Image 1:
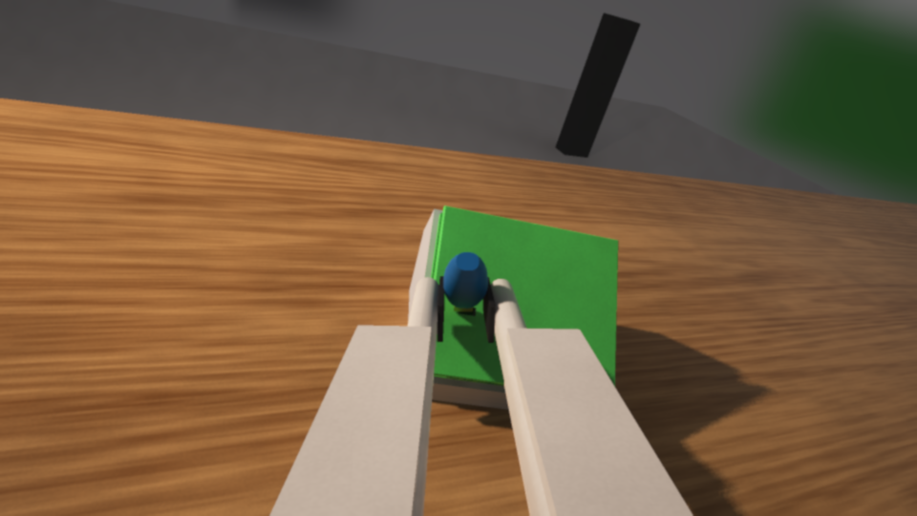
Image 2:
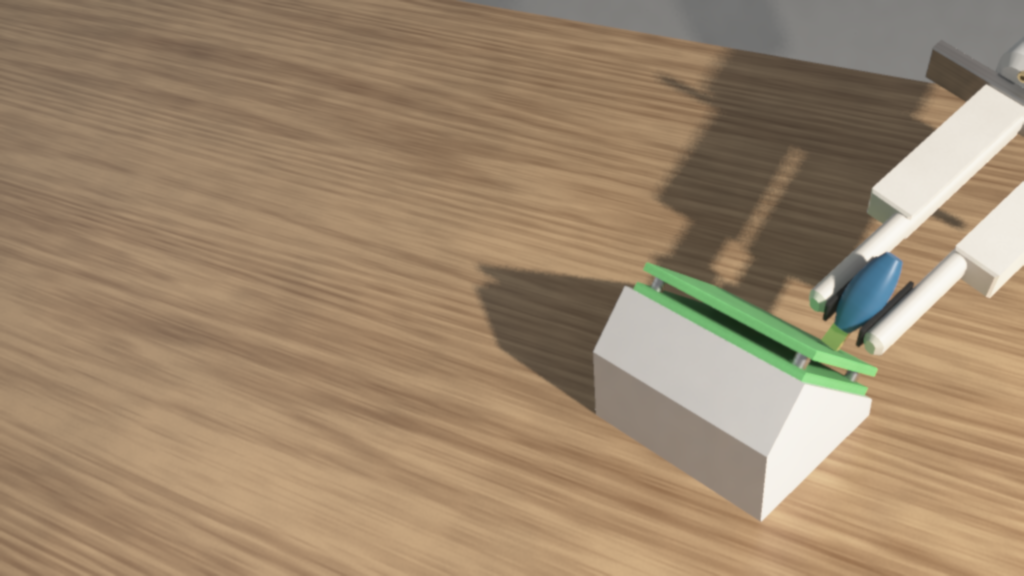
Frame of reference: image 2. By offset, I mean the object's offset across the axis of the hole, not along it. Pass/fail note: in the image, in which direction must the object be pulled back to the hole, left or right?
Left

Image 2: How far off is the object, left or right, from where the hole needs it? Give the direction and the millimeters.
1 mm right

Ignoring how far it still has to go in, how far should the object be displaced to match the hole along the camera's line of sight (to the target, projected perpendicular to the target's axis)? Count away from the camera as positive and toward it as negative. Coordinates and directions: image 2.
+1 mm

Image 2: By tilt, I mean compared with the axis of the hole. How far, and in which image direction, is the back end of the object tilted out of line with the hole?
8° to the right

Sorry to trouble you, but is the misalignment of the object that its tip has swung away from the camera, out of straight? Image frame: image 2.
Yes
